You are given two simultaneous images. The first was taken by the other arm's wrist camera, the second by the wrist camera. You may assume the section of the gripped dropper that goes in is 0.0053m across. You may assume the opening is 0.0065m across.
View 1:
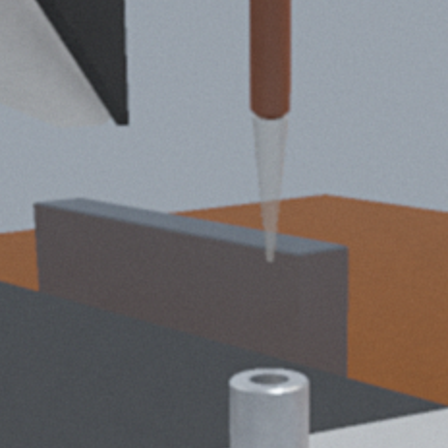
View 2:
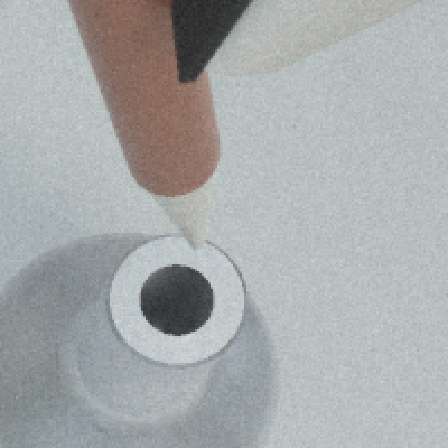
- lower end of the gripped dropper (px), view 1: (270, 260)
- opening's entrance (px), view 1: (269, 379)
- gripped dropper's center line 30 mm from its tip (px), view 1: (270, 63)
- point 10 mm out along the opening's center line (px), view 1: (268, 317)
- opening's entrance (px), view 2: (176, 300)
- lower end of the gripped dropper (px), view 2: (197, 243)
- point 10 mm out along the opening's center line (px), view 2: (197, 270)
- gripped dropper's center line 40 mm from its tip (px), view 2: (149, 61)
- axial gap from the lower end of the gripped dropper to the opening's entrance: 19.3 mm
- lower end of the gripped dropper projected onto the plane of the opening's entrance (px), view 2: (158, 304)
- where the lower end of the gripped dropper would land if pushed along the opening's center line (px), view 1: (271, 381)
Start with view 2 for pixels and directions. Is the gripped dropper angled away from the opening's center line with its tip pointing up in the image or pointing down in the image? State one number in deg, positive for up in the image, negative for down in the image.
1
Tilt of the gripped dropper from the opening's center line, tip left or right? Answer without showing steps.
right
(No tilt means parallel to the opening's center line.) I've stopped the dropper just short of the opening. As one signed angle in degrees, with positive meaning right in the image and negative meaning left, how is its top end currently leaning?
-14°
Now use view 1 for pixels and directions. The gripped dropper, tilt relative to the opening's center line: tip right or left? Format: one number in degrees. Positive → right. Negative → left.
-1
